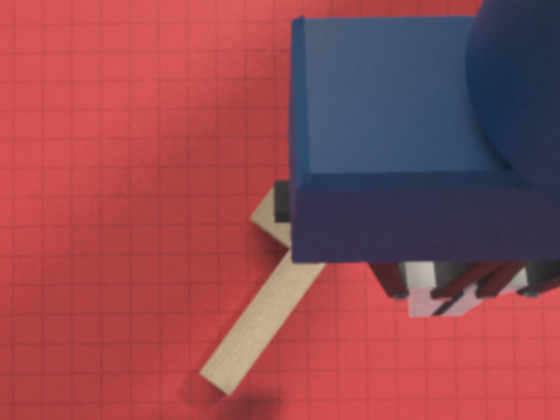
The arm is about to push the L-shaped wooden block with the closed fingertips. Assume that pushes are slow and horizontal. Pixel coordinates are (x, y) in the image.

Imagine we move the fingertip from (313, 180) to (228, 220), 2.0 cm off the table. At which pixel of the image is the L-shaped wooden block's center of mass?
(273, 286)

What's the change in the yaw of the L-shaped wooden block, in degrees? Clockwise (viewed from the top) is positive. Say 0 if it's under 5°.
-36
